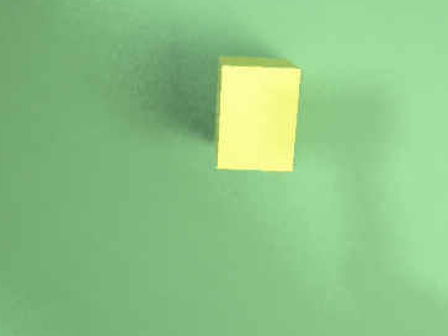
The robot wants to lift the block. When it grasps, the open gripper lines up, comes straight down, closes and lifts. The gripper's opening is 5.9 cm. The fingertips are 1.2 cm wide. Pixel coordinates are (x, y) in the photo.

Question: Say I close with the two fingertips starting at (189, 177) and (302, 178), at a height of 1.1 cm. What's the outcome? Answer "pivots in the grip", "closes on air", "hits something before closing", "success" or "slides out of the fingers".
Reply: closes on air
